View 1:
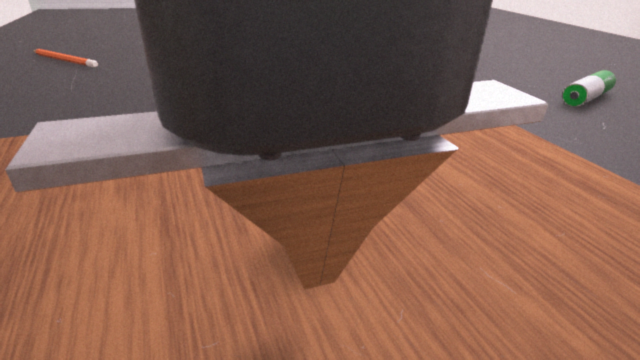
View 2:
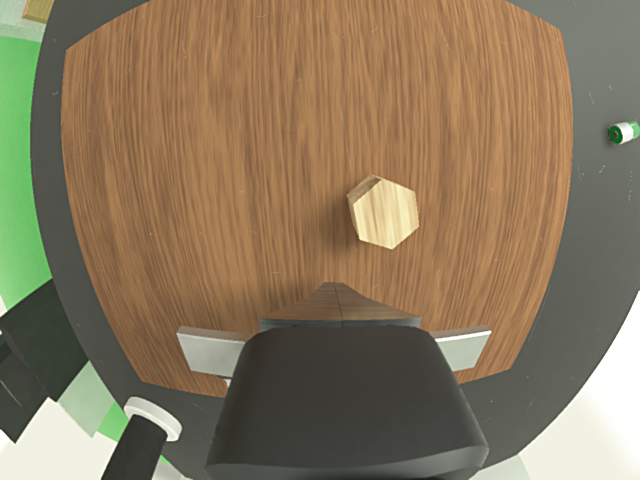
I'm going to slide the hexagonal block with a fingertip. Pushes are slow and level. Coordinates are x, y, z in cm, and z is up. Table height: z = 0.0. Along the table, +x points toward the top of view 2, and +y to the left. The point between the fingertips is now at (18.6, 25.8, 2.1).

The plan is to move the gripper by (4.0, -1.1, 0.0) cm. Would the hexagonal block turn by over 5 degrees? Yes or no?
Yes

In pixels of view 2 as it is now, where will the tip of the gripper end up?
(355, 224)

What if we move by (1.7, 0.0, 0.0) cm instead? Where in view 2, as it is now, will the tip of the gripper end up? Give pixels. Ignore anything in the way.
(333, 264)
